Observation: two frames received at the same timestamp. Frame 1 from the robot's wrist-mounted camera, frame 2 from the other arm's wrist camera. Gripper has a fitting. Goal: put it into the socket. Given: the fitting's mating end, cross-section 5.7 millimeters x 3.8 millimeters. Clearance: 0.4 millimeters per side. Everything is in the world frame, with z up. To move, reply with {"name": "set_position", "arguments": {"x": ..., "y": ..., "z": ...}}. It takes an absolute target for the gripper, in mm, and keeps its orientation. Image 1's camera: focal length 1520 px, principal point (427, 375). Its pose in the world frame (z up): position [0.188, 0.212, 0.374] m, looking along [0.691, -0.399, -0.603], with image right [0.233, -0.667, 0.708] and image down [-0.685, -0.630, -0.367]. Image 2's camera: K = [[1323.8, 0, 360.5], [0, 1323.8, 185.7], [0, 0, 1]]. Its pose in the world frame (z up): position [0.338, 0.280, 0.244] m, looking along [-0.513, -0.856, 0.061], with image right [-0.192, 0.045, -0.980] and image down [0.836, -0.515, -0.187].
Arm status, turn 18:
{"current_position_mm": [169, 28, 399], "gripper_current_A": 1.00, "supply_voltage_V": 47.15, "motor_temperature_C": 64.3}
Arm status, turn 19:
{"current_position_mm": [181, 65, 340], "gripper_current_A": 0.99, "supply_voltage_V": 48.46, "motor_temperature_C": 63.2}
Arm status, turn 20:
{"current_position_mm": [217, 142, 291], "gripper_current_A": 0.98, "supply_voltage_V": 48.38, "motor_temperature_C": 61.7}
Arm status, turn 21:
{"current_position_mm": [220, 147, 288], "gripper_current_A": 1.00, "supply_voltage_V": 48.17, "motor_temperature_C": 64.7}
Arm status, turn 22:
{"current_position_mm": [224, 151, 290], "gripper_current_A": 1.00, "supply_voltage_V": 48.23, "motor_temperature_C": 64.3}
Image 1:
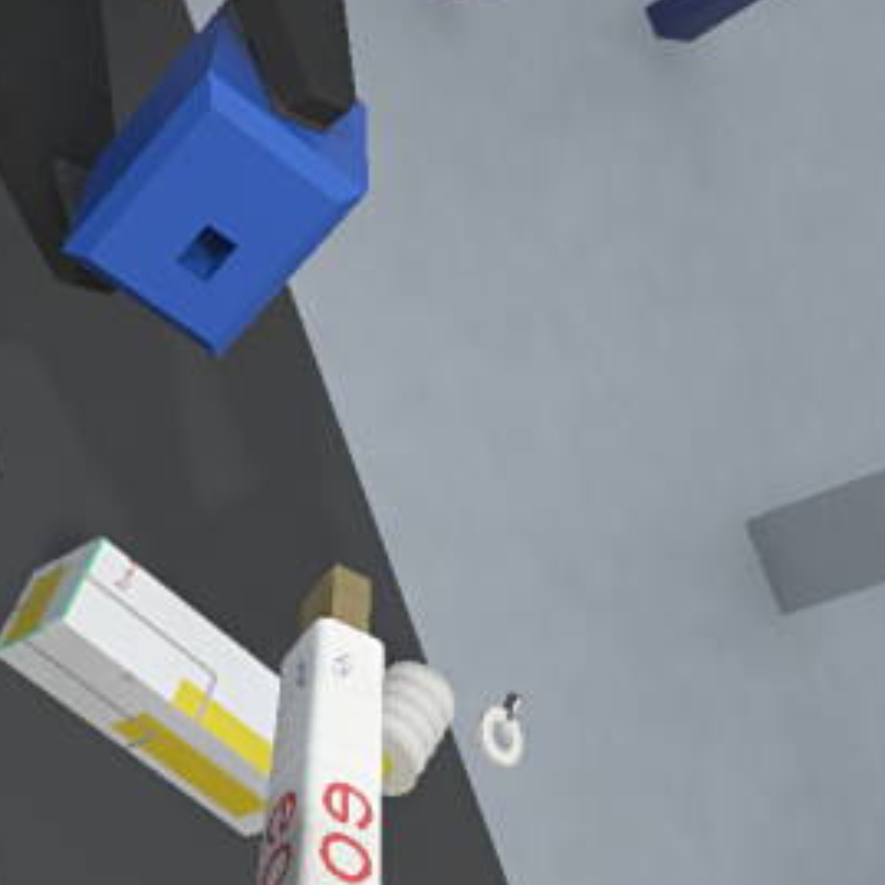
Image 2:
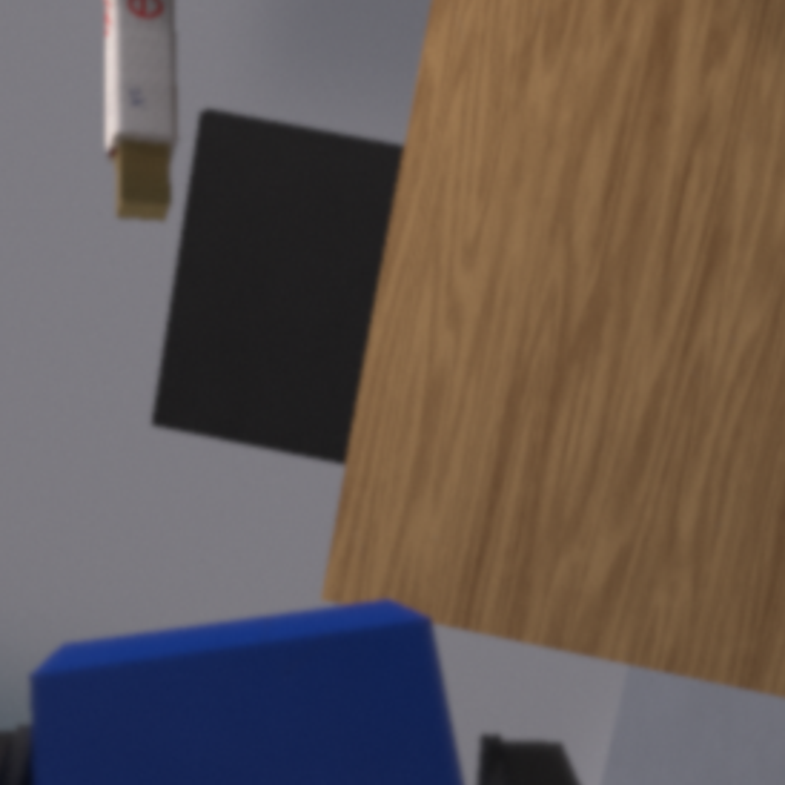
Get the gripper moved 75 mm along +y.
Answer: {"name": "set_position", "arguments": {"x": 224, "y": 226, "z": 290}}

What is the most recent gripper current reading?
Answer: 1.00 A

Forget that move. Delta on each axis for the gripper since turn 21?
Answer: [4, 4, 2]
